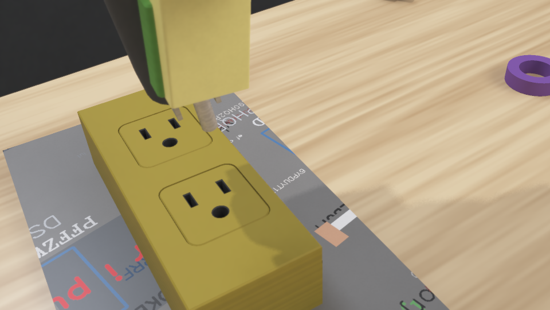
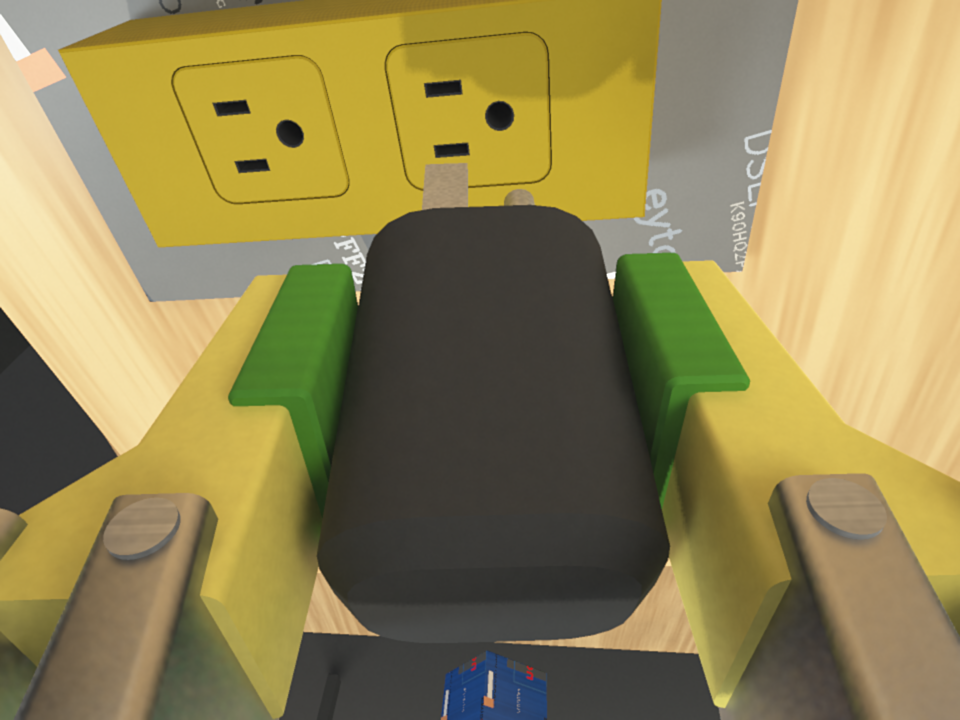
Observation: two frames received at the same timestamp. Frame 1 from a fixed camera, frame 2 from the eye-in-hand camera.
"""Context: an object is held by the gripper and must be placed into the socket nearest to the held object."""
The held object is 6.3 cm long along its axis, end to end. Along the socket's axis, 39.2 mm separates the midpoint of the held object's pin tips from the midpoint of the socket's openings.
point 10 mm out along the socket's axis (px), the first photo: (209, 180)
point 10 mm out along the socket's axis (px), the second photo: (467, 135)
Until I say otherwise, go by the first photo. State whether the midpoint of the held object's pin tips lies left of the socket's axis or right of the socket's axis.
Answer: right
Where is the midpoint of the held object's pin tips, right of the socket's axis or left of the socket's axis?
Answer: right
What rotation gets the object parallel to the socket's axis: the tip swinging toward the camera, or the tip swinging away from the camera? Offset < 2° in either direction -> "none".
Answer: toward
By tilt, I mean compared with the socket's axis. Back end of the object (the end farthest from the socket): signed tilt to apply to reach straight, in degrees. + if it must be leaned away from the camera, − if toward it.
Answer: 7°
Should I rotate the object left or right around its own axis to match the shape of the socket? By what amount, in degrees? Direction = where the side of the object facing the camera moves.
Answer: right, 5°
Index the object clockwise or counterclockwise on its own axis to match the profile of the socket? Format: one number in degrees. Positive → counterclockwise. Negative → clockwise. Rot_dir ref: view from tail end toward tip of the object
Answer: 5
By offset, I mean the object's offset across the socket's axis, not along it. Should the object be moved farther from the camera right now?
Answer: Yes
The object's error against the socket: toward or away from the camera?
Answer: Toward
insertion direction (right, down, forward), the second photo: [0.07, -0.65, 0.76]
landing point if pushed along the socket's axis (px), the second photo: (494, 118)
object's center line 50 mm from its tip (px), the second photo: (490, 481)
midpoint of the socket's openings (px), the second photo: (471, 118)
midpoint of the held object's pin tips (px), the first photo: (203, 115)
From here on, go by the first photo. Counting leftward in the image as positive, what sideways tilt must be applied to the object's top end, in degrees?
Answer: -8°
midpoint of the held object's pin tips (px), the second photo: (481, 201)
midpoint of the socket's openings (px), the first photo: (213, 201)
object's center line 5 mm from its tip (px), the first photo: (198, 103)
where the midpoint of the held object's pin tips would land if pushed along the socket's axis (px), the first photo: (218, 210)
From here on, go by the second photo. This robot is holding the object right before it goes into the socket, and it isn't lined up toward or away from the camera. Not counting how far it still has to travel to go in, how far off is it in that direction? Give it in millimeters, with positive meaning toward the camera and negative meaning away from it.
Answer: +1 mm
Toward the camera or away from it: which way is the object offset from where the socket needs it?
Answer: Toward
